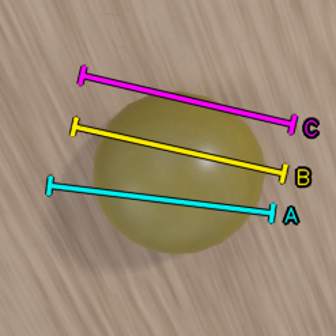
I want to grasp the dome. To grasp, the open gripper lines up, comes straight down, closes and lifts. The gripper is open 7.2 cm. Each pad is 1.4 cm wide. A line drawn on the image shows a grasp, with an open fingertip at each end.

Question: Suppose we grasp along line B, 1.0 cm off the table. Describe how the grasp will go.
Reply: It's held firmly, and lifts cleanly.
